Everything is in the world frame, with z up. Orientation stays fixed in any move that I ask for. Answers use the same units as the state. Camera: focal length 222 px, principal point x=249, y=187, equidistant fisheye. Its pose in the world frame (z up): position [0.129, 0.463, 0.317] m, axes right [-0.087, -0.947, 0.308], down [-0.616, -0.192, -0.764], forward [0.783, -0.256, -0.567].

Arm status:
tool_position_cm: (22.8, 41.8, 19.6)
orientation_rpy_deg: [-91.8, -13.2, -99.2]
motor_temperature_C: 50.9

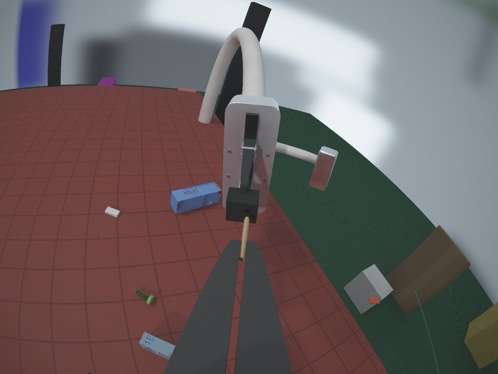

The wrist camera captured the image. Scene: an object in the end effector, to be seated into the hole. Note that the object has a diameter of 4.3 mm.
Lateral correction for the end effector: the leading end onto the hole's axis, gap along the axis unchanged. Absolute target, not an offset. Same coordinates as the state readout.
(22.8, 41.7, 19.2)
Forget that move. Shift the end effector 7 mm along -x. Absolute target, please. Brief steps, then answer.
Now at (22.8, 41.8, 19.6)
Move by (-0.7, 0.0, 0.0)
x: 22.8 - 0.7 = 22.1
y: 41.8 + 0.0 = 41.8
z: 19.6 + 0.0 = 19.6
Answer: (22.1, 41.8, 19.6)
